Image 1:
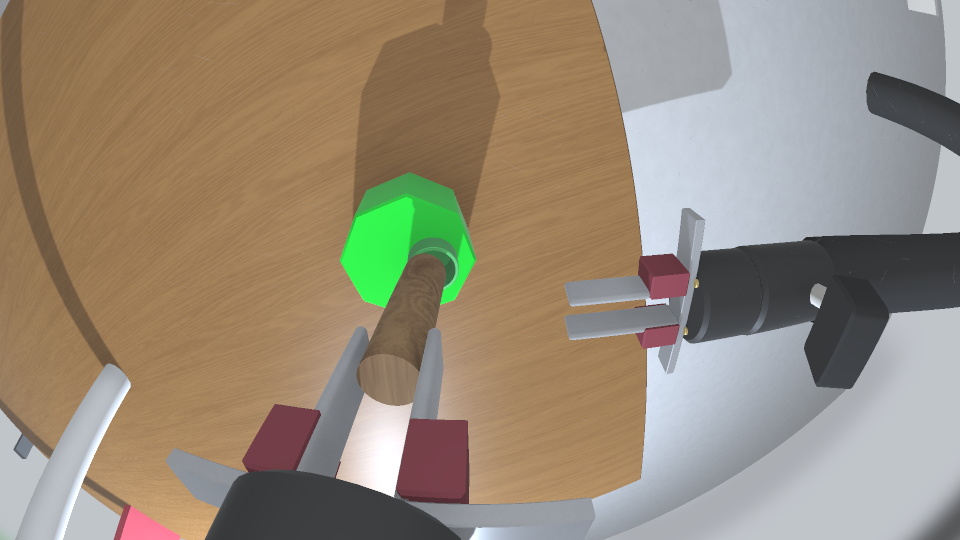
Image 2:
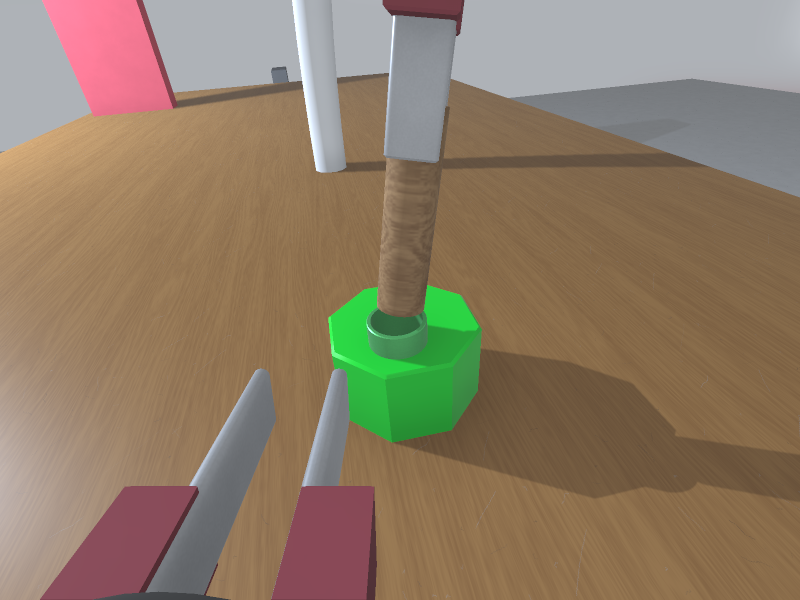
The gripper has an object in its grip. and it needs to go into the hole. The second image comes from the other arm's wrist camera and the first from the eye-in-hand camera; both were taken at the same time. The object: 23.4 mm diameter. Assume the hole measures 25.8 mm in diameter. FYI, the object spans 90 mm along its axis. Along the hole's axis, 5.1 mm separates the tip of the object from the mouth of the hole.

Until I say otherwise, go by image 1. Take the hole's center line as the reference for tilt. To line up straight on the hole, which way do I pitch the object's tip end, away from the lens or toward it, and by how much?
Toward the lens, 7.1°
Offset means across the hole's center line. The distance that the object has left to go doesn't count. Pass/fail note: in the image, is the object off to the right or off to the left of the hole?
Off to the left
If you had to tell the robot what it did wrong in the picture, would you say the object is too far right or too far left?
I'd say it's too far left.
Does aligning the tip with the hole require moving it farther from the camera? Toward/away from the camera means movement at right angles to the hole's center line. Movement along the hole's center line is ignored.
yes
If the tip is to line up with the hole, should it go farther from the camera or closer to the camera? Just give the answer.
farther
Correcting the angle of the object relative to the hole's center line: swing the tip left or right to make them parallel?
left
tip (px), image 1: (425, 273)
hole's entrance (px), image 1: (433, 270)
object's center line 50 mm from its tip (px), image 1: (409, 320)
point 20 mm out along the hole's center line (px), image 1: (434, 290)
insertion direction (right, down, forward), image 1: [-0.14, -0.51, 0.85]
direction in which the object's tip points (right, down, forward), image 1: [0.00, -0.40, 0.92]
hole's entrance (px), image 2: (396, 319)
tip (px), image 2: (400, 305)
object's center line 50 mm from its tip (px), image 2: (410, 204)
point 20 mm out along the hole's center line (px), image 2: (393, 284)
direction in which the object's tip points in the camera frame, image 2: [-0.09, 0.89, 0.46]
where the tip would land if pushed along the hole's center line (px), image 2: (401, 313)
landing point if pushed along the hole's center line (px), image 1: (425, 268)
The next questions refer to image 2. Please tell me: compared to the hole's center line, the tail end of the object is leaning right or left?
right
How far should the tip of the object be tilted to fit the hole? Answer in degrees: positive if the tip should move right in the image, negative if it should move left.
+8.6°
